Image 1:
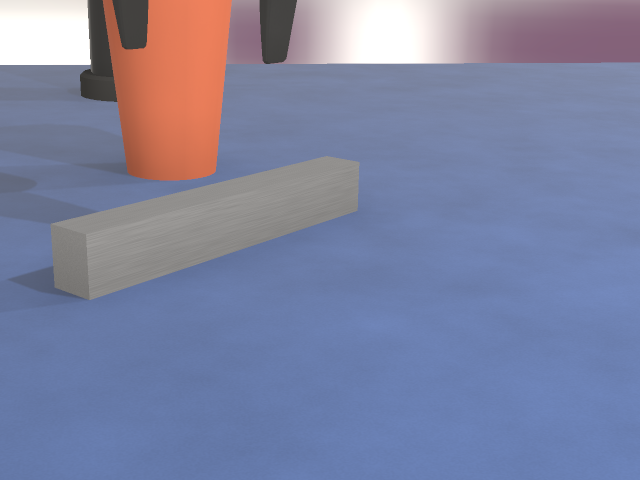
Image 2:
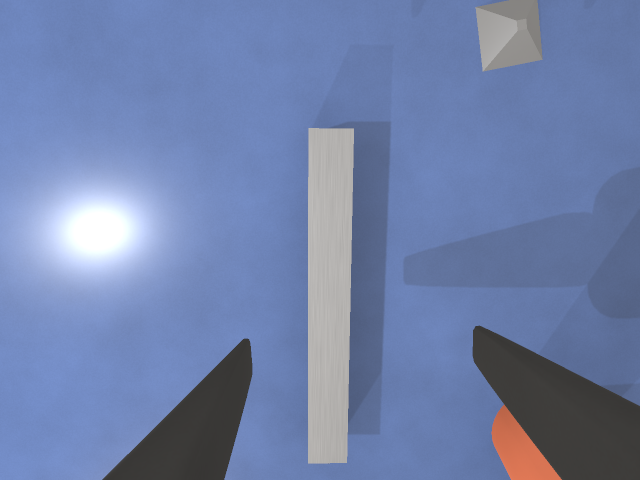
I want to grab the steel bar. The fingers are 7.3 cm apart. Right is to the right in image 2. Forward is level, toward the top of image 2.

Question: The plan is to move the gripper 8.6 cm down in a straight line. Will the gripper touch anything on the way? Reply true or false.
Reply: true
